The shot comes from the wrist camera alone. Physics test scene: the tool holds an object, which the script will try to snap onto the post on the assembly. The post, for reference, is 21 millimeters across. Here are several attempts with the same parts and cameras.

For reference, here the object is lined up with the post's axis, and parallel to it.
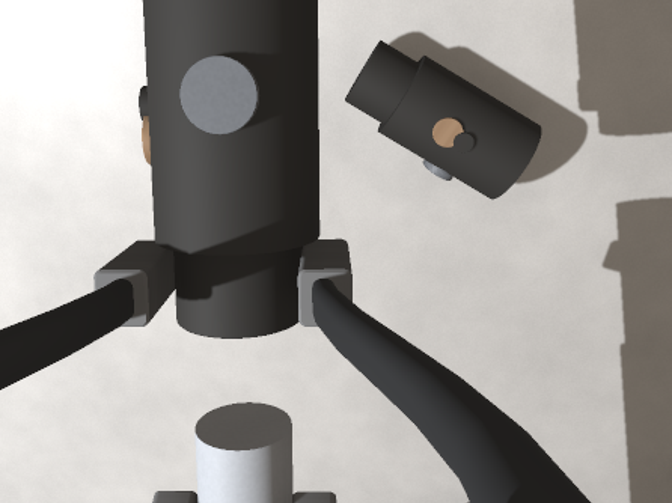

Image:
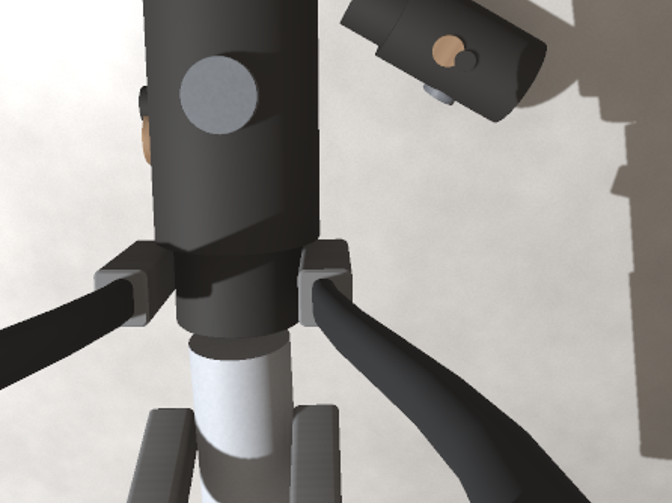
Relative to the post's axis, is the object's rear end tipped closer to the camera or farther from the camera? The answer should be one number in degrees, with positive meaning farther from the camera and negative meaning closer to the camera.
2.8
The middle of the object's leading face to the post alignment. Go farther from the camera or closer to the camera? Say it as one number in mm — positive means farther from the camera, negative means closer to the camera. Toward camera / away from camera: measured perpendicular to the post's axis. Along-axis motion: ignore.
-3.3
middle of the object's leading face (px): (240, 316)
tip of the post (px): (239, 337)
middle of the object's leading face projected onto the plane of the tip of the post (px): (241, 331)
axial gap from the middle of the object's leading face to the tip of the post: 3.5 mm

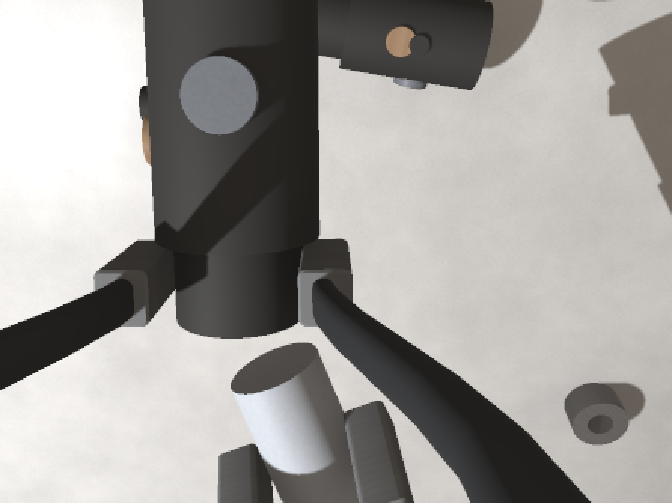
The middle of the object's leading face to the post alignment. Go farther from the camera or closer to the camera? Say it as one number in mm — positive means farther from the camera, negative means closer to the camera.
5.3
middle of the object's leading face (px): (240, 316)
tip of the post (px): (273, 367)
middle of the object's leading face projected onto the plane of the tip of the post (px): (268, 379)
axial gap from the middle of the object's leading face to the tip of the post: 15.5 mm

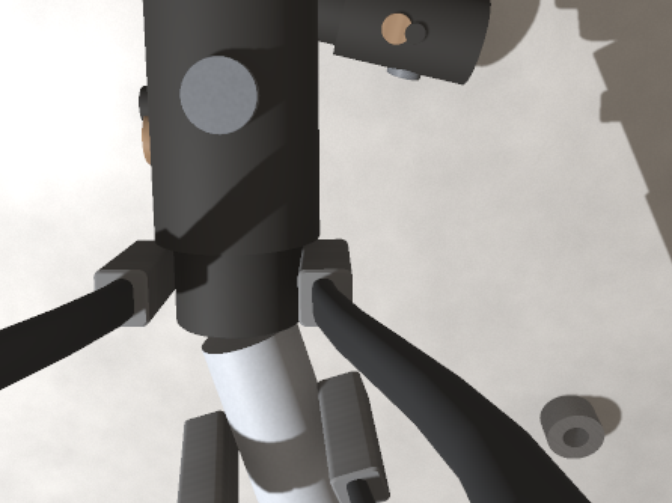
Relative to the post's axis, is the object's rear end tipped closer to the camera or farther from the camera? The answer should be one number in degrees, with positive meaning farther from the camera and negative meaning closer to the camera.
-4.2
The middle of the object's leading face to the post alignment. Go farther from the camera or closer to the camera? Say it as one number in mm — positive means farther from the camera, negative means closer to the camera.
1.7
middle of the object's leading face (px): (240, 316)
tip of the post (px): (248, 330)
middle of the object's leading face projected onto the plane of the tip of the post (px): (246, 333)
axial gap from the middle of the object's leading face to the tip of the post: 4.1 mm

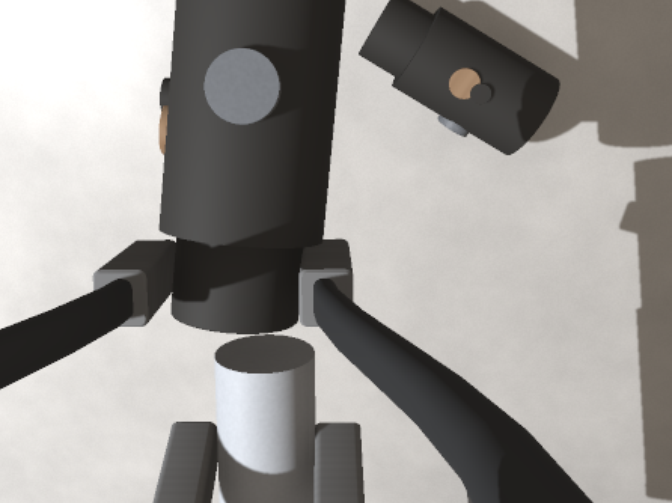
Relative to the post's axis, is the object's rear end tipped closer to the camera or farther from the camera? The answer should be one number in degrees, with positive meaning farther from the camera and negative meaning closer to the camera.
4.1
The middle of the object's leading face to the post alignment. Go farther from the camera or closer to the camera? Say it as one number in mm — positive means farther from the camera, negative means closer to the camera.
-1.9
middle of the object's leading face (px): (235, 315)
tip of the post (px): (264, 352)
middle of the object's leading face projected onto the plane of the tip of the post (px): (236, 350)
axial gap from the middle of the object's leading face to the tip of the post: 7.7 mm

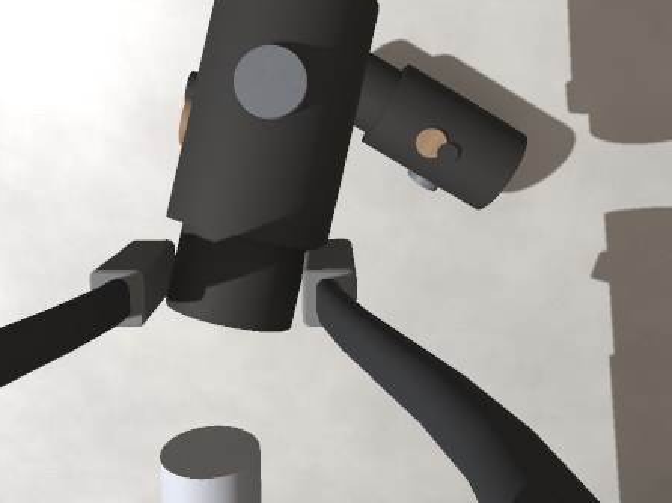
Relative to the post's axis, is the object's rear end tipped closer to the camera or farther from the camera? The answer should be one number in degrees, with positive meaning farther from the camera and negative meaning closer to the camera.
7.9
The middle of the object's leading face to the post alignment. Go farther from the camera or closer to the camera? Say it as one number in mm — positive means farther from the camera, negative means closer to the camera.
-2.1
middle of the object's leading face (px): (228, 314)
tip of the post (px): (210, 450)
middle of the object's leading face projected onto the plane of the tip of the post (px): (232, 443)
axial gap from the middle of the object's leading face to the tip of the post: 29.0 mm

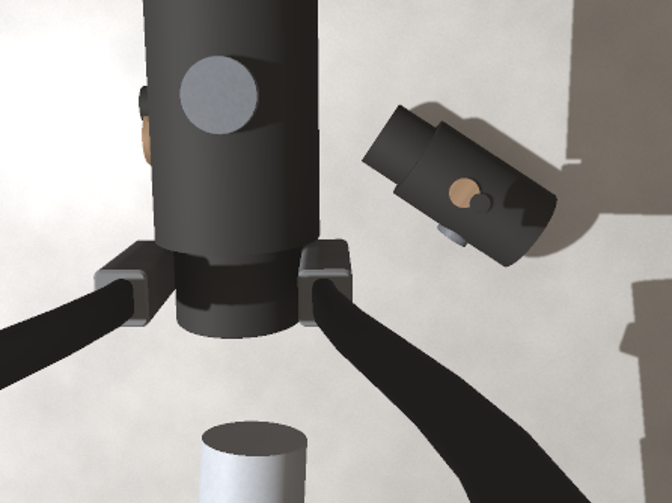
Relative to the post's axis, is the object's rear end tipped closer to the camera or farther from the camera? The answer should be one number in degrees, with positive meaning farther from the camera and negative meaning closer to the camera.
-10.8
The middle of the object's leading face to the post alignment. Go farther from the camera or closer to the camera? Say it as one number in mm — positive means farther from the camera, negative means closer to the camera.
-7.3
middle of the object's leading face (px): (240, 316)
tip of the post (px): (254, 437)
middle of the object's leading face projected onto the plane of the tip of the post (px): (235, 425)
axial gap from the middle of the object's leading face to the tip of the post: 23.0 mm

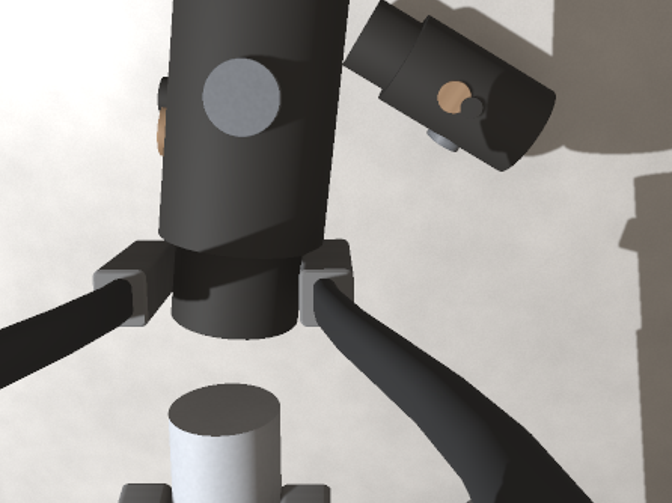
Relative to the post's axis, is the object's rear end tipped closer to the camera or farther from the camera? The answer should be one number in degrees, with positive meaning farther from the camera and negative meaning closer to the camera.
-1.4
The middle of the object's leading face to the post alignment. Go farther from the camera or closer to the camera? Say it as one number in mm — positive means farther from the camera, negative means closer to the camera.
-16.6
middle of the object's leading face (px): (235, 315)
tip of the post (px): (224, 407)
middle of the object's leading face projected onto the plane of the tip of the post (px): (236, 370)
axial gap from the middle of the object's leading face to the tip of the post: 12.3 mm
